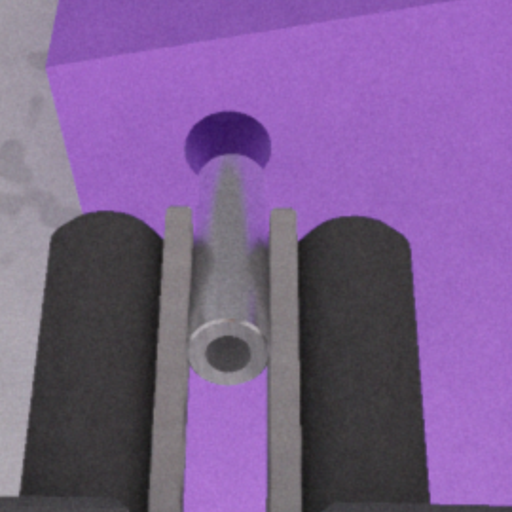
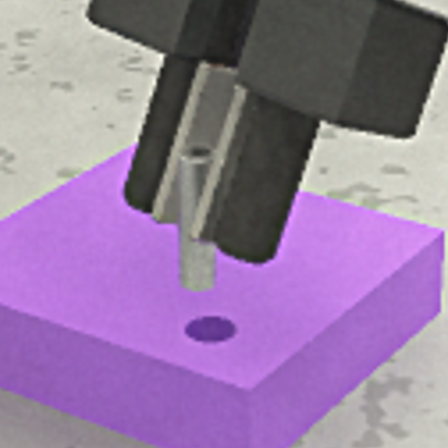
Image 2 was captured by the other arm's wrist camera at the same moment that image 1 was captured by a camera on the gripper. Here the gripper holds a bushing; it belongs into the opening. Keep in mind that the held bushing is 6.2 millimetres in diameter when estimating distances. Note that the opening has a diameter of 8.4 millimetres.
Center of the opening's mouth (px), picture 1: x=227, y=148
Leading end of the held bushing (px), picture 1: x=231, y=184
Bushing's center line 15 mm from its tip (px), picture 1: x=229, y=290
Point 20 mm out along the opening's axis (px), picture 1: x=234, y=279
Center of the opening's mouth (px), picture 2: x=210, y=329
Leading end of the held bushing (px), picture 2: x=198, y=281
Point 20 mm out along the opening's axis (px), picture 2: x=208, y=217
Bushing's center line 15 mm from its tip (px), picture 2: x=198, y=195
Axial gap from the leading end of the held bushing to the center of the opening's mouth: 9.9 mm
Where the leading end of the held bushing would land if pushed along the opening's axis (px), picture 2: x=199, y=335
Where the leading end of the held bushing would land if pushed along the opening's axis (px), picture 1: x=228, y=125
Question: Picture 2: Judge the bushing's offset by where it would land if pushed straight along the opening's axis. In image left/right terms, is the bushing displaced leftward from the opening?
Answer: Yes
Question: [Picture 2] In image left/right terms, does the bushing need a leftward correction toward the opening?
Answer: No
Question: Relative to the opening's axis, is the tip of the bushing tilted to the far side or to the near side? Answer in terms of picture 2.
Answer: Far side
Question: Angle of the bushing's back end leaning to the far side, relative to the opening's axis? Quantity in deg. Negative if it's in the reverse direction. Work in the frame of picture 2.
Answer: -2.1
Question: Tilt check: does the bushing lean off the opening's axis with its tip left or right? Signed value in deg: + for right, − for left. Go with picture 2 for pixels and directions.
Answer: -1.4
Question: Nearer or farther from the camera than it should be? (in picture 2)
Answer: nearer
